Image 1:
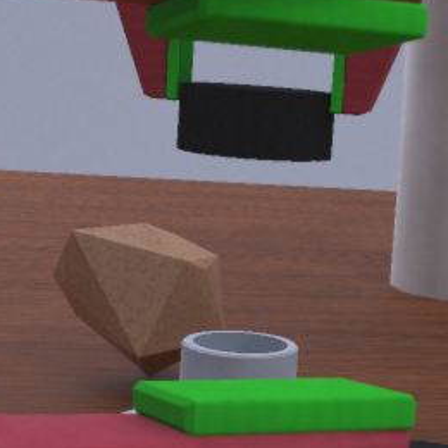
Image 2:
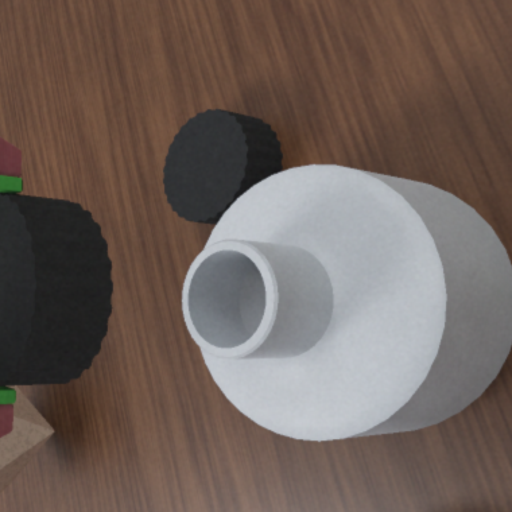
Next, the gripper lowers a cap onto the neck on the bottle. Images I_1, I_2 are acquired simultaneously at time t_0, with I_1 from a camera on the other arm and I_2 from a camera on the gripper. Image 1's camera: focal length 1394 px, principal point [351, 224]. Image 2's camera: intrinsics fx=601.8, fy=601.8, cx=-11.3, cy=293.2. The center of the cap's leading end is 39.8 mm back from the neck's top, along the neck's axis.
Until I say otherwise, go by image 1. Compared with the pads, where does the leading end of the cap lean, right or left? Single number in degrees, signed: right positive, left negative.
0
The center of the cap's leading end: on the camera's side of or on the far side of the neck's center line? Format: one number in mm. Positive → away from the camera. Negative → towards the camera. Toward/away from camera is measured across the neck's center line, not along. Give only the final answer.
1
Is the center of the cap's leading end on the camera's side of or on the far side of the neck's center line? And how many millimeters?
Far side, 1 mm
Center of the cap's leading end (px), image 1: [254, 153]
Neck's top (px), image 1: [240, 342]
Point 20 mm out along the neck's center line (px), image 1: [247, 248]
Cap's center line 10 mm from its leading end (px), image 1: [257, 104]
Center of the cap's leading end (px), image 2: [56, 292]
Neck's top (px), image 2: [224, 299]
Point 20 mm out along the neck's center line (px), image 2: [147, 295]
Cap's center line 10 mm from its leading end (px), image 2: [5, 289]
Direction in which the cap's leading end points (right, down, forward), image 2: [0.90, 0.03, 0.44]
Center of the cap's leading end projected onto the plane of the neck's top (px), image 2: [222, 298]
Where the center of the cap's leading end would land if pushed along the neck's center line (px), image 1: [241, 342]
